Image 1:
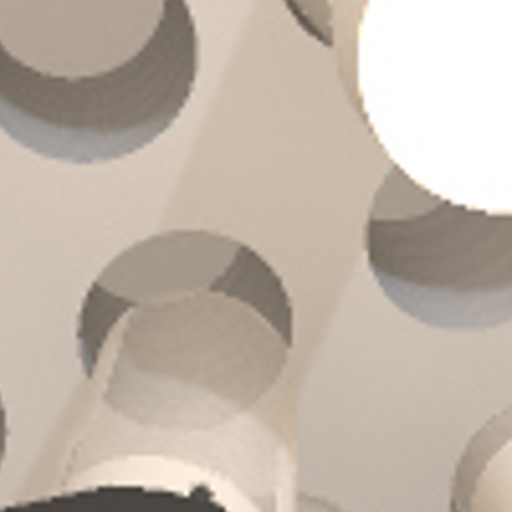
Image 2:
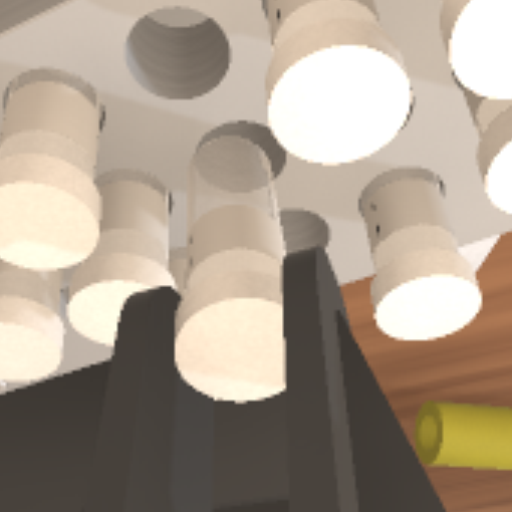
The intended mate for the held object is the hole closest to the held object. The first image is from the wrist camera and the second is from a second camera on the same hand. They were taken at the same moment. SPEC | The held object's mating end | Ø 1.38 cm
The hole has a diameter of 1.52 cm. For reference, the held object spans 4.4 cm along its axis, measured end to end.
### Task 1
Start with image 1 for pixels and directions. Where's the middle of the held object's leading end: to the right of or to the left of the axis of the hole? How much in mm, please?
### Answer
0.0 mm

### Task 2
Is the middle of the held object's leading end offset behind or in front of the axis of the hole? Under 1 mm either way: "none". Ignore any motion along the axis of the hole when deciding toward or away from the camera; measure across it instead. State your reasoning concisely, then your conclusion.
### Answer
Image 1: tip at (197, 377), hole at (185, 332)
Image 2: tip at (229, 173), hole at (240, 158)
Let g be the gap along the axis, d the offset away from image 1's camera, and s the offset to the right in image 1
s ≈ 0.0 mm
In image 1 it looks 3.1 mm out along the axis: 0.48 g + 0.88 d = 3.1
In image 2 it looks 2.2 mm out along the axis: 0.65 g + 0.22 d + 0.72 s = 2.2
Solving: g = 2.7 mm, d = 2.1 mm
=> Behind
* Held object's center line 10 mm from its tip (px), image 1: (182, 457)
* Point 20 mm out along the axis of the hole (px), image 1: (231, 509)
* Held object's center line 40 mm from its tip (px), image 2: (241, 329)
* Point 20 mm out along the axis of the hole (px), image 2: (246, 248)
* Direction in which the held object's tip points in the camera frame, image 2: [-0.05, -0.64, 0.76]
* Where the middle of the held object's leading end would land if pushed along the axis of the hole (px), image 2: (228, 162)
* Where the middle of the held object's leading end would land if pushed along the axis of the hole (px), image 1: (193, 358)

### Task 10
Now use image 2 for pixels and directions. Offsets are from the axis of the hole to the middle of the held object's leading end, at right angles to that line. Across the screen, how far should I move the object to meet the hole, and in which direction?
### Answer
2.0 mm to the right

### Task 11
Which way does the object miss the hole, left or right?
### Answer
left
